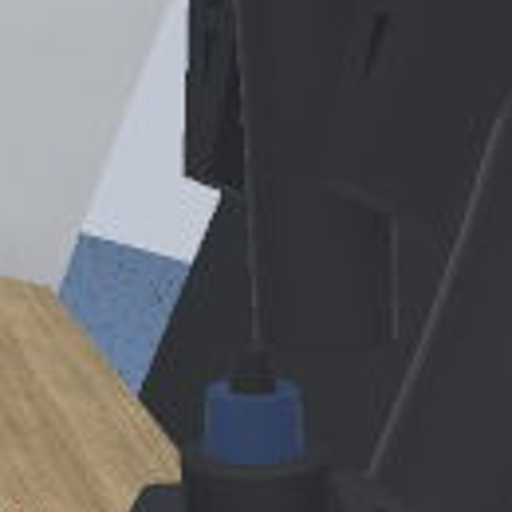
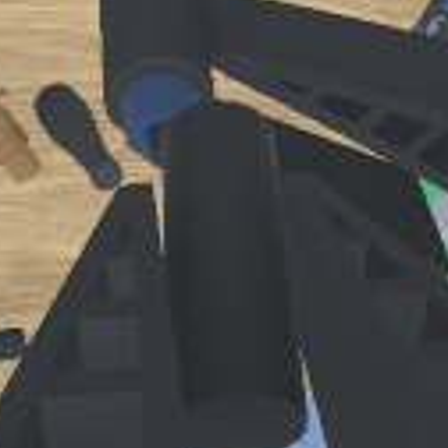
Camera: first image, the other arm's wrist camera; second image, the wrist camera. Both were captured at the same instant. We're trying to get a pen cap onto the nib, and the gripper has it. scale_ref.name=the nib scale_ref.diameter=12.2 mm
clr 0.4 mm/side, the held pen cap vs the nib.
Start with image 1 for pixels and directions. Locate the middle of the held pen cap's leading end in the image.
[326, 340]

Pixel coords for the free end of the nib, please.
[252, 348]

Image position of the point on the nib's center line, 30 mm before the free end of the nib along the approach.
[245, 92]

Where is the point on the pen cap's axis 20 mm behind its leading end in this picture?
[319, 166]

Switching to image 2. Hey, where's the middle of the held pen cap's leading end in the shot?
[217, 139]

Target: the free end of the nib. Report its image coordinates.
[166, 157]

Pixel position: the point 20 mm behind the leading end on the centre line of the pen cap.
[225, 243]

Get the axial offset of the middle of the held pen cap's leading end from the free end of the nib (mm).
1.4

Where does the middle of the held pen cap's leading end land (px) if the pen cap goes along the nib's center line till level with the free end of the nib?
[216, 133]

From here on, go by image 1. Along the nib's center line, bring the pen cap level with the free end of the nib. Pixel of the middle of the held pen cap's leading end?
[326, 352]

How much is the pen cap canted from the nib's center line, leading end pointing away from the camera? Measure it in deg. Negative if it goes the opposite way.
-3.5

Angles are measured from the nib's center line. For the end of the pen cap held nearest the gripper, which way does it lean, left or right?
left

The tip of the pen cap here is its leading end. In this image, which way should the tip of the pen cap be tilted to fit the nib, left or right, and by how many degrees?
Left, 1.7 degrees

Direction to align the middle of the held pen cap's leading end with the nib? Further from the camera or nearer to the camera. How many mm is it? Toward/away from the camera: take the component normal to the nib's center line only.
2.0 mm further

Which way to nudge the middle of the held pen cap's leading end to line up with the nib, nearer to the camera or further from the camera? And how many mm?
2.0 mm further

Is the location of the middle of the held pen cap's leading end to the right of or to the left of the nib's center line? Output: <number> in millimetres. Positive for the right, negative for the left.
8.6

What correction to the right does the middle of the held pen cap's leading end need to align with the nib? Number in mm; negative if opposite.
-8.6
